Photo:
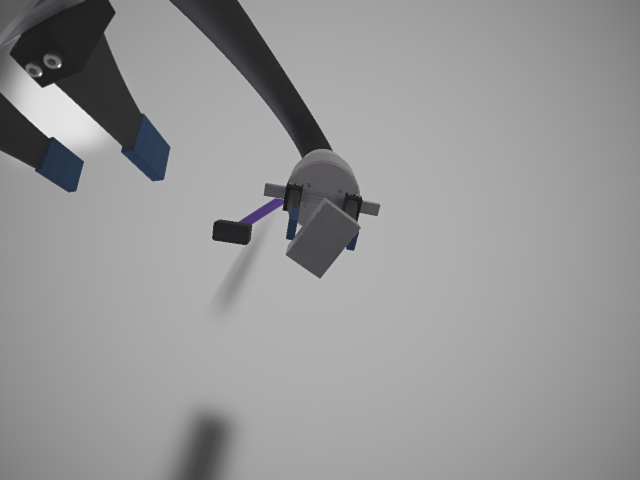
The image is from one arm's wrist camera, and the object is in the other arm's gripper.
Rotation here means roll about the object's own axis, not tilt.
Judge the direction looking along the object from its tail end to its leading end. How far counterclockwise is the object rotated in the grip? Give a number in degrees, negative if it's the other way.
27
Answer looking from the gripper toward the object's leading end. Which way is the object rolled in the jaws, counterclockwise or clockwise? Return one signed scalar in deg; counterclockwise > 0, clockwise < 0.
27
